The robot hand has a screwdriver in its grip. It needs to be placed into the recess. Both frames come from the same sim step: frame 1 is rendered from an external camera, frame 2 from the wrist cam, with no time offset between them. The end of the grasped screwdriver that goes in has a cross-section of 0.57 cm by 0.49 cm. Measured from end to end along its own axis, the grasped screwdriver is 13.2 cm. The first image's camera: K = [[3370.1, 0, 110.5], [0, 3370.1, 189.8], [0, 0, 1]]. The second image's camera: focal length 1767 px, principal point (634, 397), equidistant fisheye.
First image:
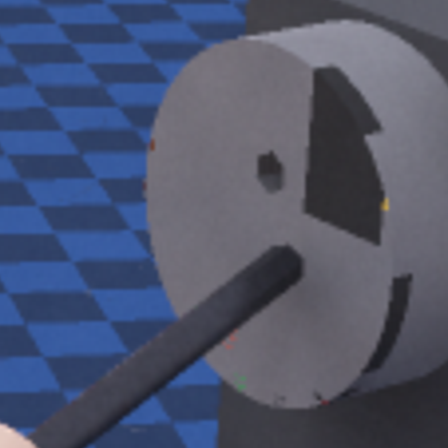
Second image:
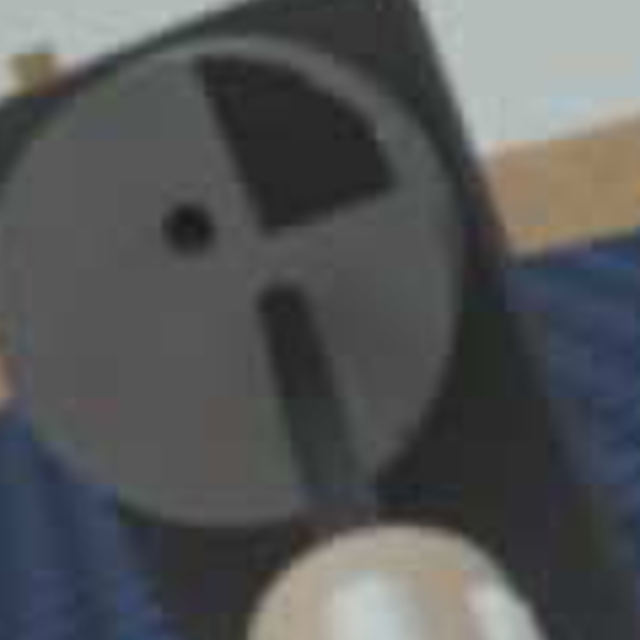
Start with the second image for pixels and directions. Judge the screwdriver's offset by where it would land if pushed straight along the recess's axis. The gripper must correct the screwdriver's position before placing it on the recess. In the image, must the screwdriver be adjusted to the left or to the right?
To the left

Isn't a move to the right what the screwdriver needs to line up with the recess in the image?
No

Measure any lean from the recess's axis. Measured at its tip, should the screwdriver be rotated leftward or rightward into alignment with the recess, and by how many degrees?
Rightward, 15°

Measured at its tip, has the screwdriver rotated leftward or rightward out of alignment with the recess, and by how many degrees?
Leftward, 15°

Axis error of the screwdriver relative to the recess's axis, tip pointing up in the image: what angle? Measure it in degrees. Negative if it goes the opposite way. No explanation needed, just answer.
+11

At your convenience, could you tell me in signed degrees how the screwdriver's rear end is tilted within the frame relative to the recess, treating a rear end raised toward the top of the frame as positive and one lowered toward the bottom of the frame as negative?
-11°

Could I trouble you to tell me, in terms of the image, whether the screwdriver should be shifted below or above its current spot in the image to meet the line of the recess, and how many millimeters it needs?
Above, 7.5 mm

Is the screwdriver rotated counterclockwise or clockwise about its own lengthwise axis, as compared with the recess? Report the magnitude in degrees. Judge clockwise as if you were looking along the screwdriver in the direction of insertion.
12° clockwise

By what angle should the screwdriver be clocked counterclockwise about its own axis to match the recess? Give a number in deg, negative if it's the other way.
+12
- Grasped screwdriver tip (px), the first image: (290, 260)
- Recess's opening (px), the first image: (270, 172)
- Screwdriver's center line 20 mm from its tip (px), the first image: (193, 335)
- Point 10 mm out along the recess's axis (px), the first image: (212, 185)
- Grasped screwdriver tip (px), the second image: (280, 303)
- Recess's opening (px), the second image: (189, 231)
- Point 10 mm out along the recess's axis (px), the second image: (169, 254)
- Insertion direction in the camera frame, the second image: [-0.05, -0.31, 0.95]
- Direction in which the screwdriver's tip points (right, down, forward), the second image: [-0.30, -0.48, 0.82]
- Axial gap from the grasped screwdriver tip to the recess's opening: 1.0 mm
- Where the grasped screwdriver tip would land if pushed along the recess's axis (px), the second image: (282, 301)
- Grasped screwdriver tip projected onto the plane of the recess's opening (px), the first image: (295, 258)

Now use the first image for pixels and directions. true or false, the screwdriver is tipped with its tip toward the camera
false

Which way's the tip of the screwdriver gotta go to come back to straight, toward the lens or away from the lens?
Toward

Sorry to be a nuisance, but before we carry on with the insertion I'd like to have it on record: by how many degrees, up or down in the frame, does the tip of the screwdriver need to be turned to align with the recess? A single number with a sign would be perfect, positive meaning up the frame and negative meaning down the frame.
-19°
